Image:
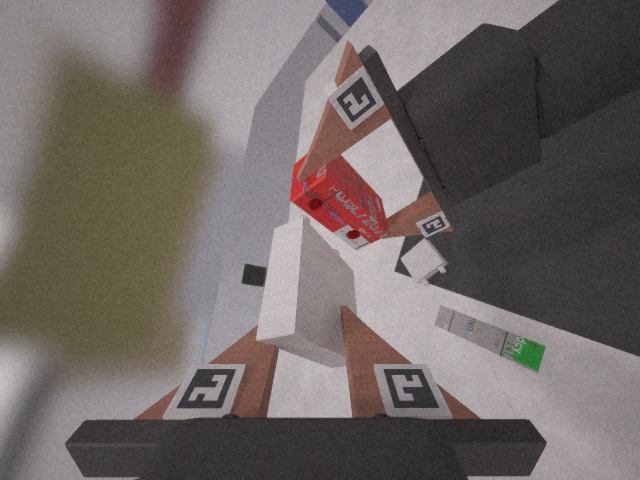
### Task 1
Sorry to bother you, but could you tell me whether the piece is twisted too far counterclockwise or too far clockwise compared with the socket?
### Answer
Clockwise
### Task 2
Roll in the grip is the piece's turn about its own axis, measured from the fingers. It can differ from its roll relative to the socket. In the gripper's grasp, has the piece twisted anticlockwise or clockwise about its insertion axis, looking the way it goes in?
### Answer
Anticlockwise
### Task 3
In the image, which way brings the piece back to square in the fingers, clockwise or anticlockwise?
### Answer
clockwise
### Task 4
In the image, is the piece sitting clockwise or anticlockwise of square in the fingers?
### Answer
anticlockwise
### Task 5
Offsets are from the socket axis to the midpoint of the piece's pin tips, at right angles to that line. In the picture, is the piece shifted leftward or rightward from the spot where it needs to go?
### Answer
It's shifted leftward.
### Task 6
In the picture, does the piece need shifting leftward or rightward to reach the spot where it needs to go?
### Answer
It needs shifting rightward.
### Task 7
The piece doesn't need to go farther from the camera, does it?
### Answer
No, it doesn't.
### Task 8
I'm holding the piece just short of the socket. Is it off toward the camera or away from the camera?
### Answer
It's off away from the camera.
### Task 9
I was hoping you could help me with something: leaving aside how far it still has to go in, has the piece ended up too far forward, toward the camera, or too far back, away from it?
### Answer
back
